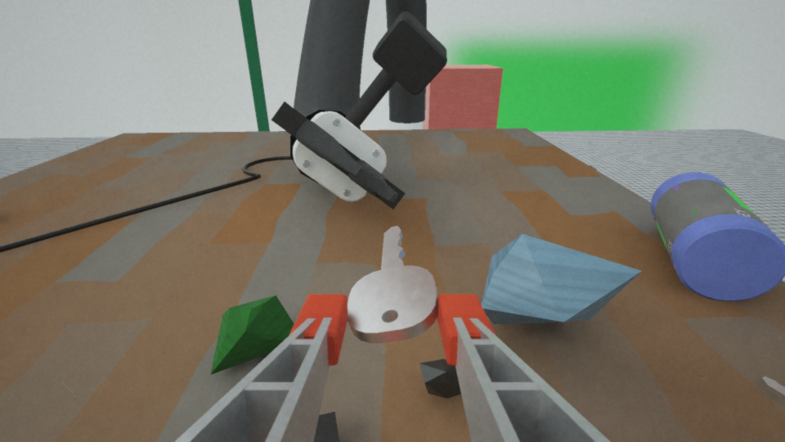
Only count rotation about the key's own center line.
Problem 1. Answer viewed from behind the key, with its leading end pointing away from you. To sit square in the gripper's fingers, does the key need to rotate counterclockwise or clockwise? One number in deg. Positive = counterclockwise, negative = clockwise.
-14
